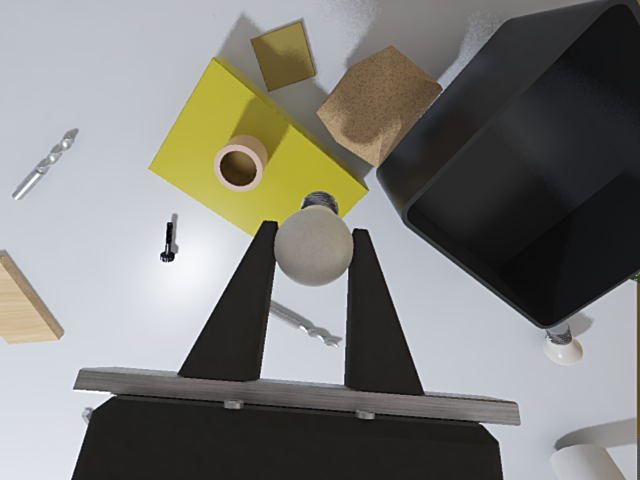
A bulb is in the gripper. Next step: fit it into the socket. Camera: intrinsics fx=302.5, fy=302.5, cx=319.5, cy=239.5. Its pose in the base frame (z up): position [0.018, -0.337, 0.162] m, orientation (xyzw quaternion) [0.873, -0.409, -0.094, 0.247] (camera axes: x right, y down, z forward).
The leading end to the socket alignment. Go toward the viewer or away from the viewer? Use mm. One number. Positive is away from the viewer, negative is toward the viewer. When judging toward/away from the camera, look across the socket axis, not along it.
-0.8
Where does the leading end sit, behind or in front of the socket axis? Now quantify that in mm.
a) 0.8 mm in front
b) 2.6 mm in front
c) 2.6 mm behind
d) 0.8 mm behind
d
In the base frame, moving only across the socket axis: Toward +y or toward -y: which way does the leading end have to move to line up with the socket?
+y
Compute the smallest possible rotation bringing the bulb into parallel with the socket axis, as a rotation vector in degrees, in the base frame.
[5, 3, 0]
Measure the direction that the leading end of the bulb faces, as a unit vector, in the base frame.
[0.05, -0.09, -0.99]
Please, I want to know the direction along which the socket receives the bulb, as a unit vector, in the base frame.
[0.00, 0.00, -1.00]
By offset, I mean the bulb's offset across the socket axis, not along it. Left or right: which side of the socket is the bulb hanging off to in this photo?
right
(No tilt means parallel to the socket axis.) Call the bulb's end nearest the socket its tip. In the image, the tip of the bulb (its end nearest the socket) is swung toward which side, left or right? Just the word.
right
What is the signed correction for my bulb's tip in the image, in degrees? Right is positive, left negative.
-5.8°
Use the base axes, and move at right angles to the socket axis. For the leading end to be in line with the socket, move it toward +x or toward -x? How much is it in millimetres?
-x, 15.9 mm
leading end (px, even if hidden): [319, 207]
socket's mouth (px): [238, 169]
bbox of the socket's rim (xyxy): [219, 150, 256, 186]
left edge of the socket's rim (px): [219, 164]
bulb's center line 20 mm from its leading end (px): [316, 227]
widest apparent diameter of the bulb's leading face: 34 px
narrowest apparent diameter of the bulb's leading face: 31 px
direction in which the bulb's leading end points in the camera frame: [0.06, -0.49, 0.87]
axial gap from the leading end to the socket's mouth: 19.9 mm
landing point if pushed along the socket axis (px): [318, 191]
